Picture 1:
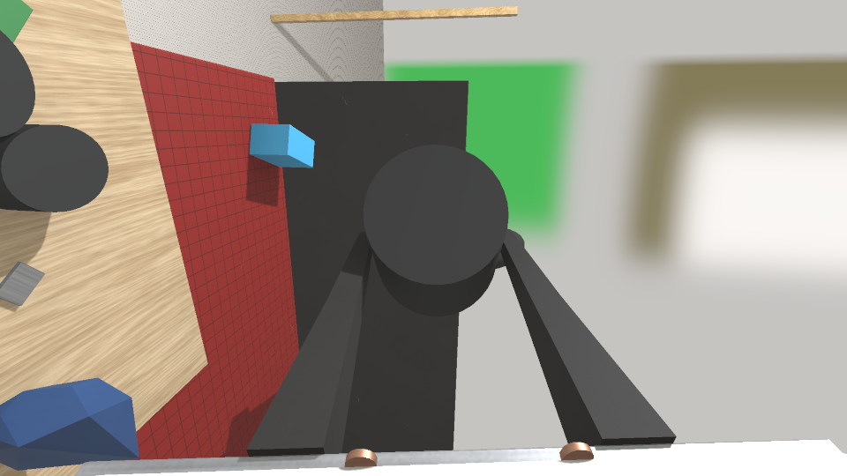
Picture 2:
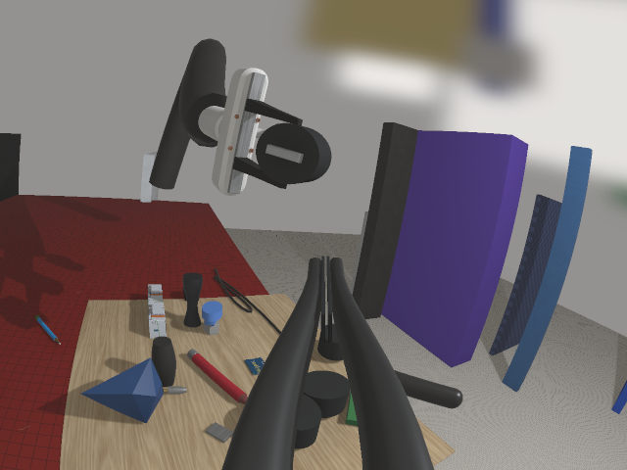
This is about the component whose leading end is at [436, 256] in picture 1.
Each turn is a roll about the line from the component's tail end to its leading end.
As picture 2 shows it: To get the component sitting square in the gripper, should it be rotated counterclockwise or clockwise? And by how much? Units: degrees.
0 degrees
